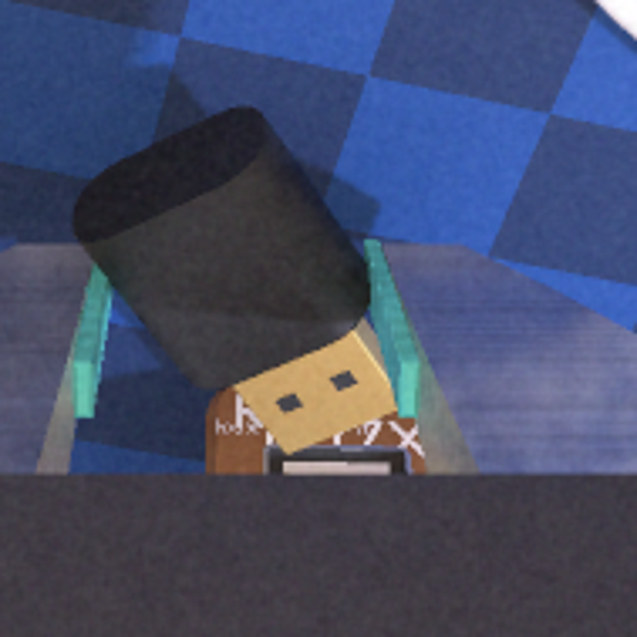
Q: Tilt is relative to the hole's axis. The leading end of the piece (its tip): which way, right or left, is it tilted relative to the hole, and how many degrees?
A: Right, 30.6°

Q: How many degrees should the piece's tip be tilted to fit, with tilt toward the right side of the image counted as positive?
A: -30.6°

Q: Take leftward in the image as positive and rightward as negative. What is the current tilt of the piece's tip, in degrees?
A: -30.6°

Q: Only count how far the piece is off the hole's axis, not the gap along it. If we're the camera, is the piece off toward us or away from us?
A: away from us

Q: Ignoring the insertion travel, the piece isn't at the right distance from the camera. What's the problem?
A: It's too far from the camera.
